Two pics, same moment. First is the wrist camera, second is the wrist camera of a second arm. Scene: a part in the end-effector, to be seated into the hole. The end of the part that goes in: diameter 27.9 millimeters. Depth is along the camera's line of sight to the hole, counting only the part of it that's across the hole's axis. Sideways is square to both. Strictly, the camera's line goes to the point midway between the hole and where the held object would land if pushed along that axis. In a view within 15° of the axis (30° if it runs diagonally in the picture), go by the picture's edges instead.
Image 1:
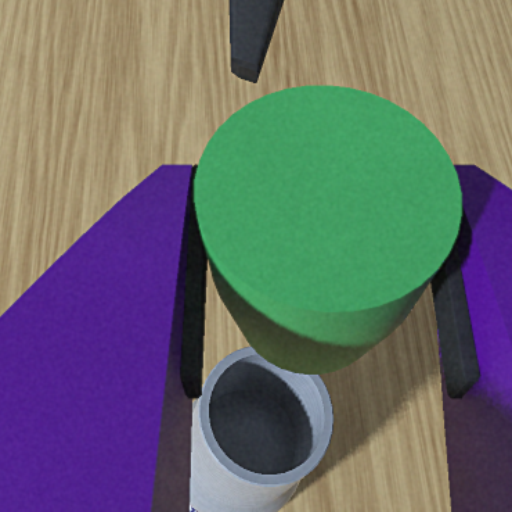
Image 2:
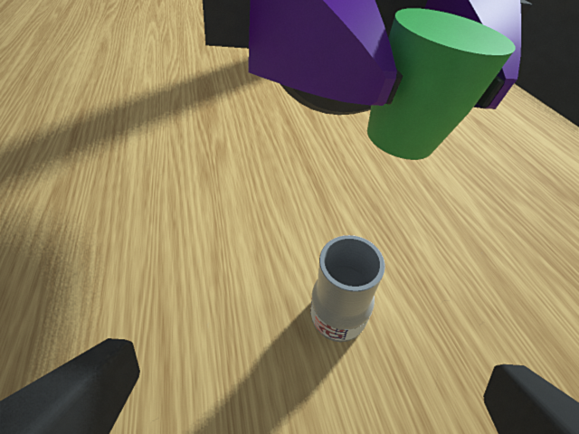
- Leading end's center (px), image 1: (308, 301)
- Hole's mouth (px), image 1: (267, 411)
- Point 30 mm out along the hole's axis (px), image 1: (294, 373)
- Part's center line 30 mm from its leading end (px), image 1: (325, 195)
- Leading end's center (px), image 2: (399, 138)
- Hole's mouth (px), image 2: (351, 261)
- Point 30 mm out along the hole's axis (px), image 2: (360, 225)
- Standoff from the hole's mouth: 72.2 mm
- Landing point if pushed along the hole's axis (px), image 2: (364, 254)
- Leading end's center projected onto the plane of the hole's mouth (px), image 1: (236, 421)

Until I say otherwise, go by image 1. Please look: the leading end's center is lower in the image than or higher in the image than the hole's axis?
Lower

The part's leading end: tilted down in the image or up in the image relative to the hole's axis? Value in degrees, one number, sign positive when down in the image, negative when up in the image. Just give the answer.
0

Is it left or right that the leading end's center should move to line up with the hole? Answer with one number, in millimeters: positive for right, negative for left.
7.5

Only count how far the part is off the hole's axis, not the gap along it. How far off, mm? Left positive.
7.5 mm

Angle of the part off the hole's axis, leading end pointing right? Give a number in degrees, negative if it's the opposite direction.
10

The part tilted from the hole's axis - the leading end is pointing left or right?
Right

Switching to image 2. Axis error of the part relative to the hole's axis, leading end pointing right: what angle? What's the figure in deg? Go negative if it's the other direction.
-9

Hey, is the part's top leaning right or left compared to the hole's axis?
Right
